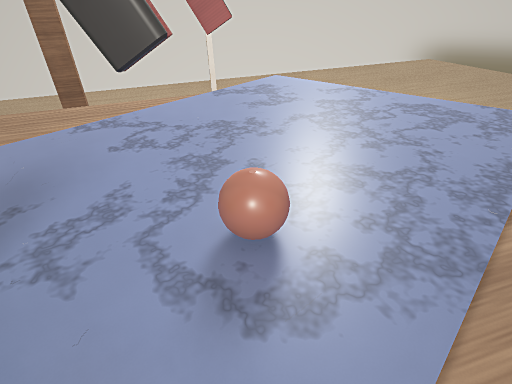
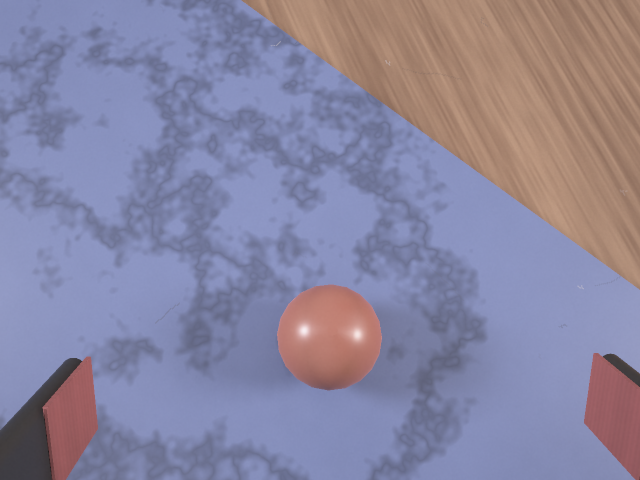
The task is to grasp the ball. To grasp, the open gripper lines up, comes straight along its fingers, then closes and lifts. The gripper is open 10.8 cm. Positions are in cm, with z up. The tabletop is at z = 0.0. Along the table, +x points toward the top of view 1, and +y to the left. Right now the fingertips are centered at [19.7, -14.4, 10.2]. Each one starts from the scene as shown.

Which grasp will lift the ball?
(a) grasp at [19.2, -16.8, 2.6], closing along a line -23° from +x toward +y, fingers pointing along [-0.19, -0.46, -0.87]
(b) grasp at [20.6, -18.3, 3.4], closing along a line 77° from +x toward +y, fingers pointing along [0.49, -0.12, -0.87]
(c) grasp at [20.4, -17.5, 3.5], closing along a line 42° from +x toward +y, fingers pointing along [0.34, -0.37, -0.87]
(a)

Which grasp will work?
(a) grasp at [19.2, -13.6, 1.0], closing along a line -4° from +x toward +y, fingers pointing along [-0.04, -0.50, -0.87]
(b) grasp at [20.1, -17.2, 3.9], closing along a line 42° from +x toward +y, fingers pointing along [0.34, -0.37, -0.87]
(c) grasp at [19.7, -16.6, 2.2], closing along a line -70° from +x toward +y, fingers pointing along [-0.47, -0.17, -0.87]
(c)

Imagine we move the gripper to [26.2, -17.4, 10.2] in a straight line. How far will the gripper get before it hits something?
All the way
